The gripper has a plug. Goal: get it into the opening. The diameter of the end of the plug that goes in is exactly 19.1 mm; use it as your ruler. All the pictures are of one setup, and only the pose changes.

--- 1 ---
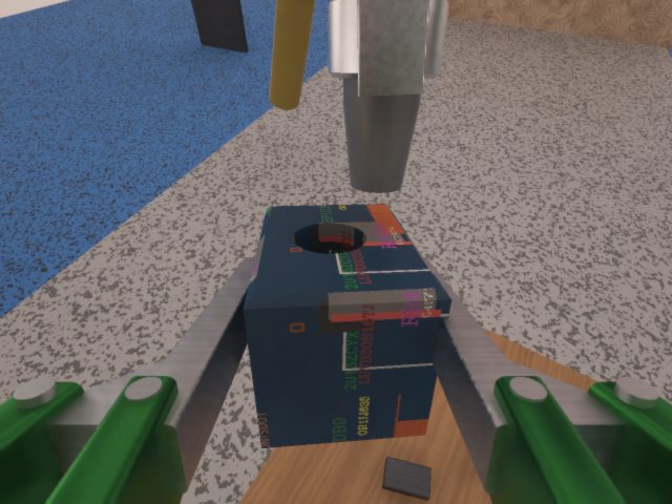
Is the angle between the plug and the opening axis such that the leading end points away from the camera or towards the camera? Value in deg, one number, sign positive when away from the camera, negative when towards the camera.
0

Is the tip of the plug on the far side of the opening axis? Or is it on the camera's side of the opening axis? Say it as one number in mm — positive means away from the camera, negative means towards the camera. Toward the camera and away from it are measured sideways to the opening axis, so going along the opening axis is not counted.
12.1

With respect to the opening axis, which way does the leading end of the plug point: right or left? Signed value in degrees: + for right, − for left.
0
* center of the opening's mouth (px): [329, 237]
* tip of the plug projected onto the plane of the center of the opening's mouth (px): [373, 221]
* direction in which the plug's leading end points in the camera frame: [-0.01, 0.89, 0.45]
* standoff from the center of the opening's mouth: 10.8 mm

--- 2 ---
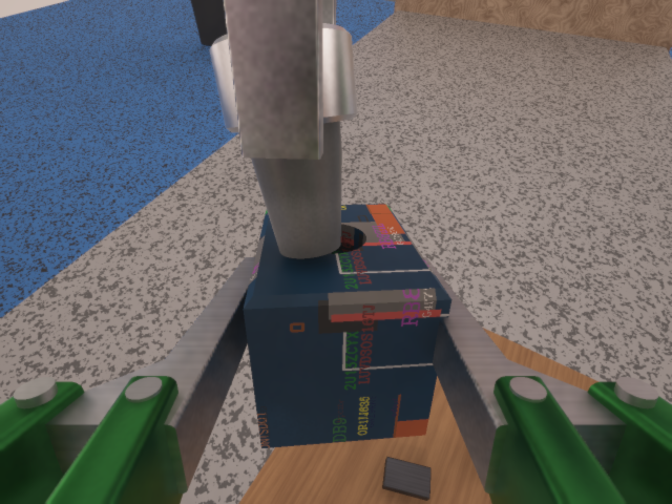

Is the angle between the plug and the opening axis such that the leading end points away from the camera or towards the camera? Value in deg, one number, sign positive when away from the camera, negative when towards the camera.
-6

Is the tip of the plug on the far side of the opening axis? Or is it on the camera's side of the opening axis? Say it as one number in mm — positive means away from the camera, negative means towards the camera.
-10.3

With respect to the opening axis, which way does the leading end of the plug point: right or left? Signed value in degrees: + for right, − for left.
7
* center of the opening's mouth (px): [329, 237]
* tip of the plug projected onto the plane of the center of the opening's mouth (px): [310, 255]
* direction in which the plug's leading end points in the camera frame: [0.11, 0.92, 0.37]
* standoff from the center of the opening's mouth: 2.3 mm

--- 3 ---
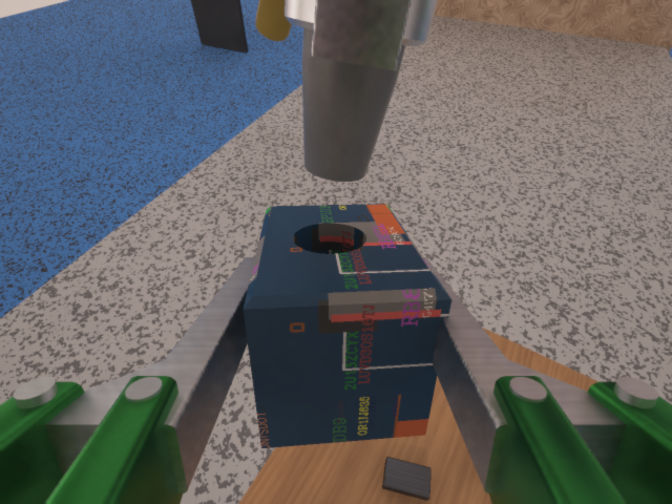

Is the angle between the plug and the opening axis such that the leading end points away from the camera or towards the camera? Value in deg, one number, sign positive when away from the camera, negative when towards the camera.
8

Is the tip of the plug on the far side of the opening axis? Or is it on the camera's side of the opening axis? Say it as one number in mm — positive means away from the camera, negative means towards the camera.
-3.2

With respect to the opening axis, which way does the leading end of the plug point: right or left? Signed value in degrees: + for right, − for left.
-8
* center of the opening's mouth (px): [329, 237]
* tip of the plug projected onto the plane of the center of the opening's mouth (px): [334, 242]
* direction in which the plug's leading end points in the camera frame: [-0.15, 0.81, 0.57]
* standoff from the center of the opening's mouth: 18.9 mm

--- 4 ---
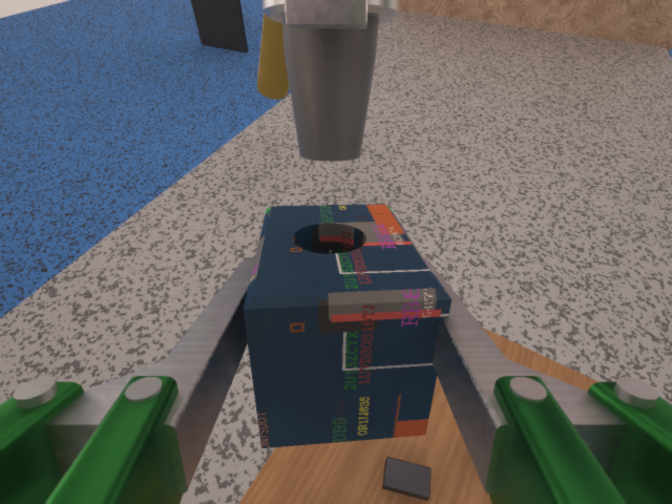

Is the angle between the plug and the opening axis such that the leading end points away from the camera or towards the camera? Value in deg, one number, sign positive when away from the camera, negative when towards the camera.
0

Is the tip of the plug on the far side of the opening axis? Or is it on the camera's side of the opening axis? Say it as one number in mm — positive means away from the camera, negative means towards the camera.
0.0

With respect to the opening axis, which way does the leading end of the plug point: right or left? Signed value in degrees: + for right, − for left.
0
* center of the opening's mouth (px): [329, 237]
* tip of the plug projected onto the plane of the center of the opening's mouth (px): [329, 237]
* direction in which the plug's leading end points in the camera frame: [-0.01, 0.89, 0.45]
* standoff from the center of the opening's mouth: 21.4 mm
